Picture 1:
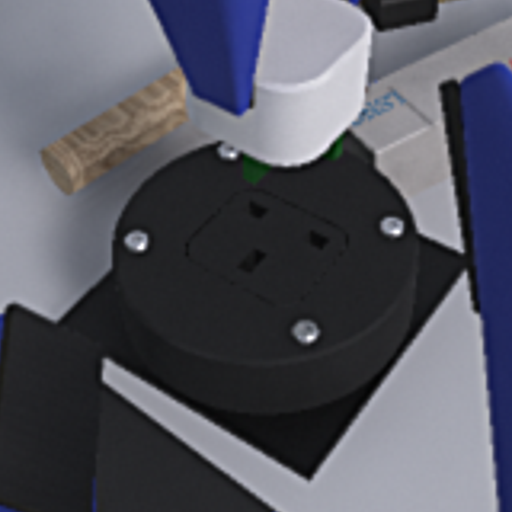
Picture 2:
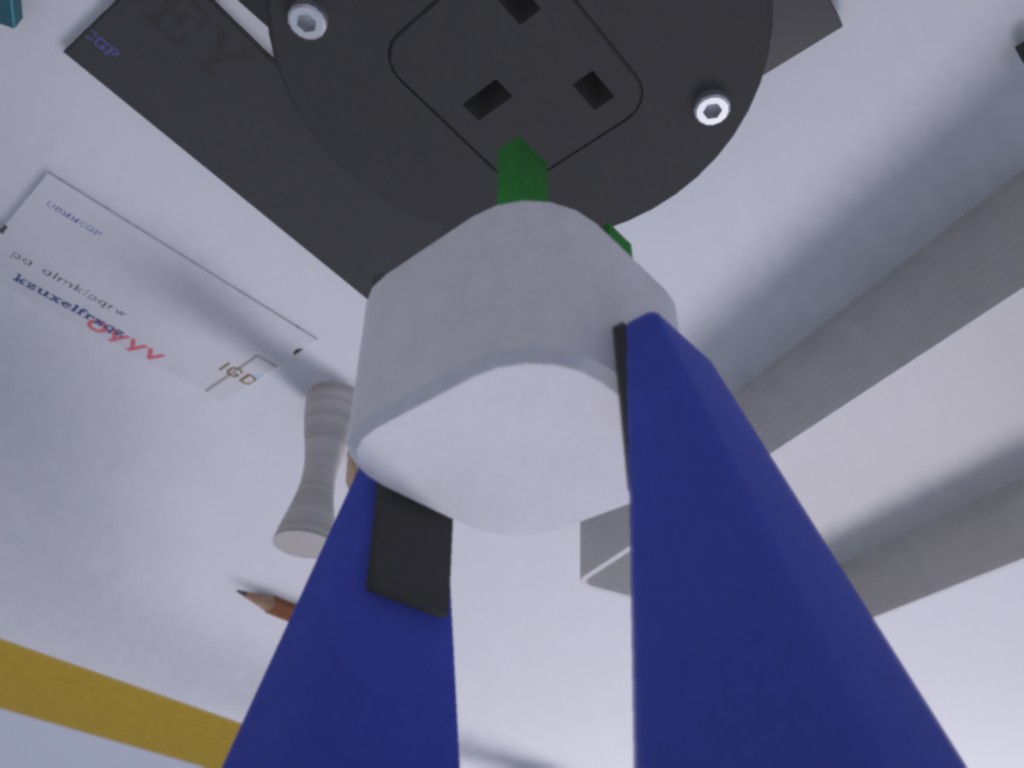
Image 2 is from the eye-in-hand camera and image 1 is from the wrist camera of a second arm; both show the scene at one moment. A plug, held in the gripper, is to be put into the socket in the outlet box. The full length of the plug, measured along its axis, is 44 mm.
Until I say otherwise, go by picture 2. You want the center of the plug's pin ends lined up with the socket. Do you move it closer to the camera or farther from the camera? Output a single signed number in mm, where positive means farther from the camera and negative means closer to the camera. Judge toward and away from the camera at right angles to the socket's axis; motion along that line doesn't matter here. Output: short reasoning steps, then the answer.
Picture 2: leading end at (521, 227), socket at (517, 78)
Picture 1: leading end at (273, 157), socket at (266, 244)
Let g be the gap along the axis, d the offset away from picture 2's camera, and s the offset to the right in picture 2
s ≈ 2.6 mm
In picture 2 it looks 22.4 mm out along the axis: 0.54 g + 0.84 d - 0.01 s = 22.4
In picture 1 it looks 23.1 mm out along the axis: 0.66 g - 0.74 d + 0.12 s = 23.1
Solving: g = 37.5 mm, d = 2.6 mm
So: -2.6
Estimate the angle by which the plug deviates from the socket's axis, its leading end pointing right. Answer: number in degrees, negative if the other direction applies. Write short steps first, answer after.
Leading end at (521, 227)
30 mm back along its center line: (523, 378)
If it were straight, that would be at (512, 375)
The difference has a component of 11.3 px right
At about 7.21 px/mm, that's 11.3 / 7.21 = 1.6 mm
Its rear end leans asin(1.6 / 30) = 3° that way, so its leading end points left
So: -3
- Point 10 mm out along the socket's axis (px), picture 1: (265, 221)
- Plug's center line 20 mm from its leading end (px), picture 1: (275, 101)
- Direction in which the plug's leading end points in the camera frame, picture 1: [0.00, 0.69, 0.72]
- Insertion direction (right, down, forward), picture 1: [0.05, 0.70, 0.72]
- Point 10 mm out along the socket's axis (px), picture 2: (514, 110)
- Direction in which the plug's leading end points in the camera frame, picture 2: [-0.01, -0.81, 0.59]
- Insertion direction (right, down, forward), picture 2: [0.04, -0.80, 0.60]
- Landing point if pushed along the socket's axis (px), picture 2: (530, 91)
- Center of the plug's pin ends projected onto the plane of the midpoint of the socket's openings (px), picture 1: (277, 249)
